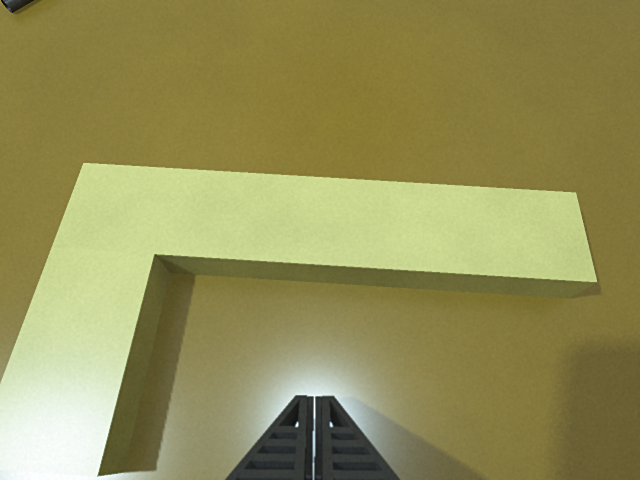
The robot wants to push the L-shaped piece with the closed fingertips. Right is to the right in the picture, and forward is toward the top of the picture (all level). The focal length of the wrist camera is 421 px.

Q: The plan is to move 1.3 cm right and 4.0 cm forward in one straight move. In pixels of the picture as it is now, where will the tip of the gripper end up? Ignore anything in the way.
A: [358, 256]

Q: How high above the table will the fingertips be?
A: 0.8 cm

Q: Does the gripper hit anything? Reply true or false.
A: true
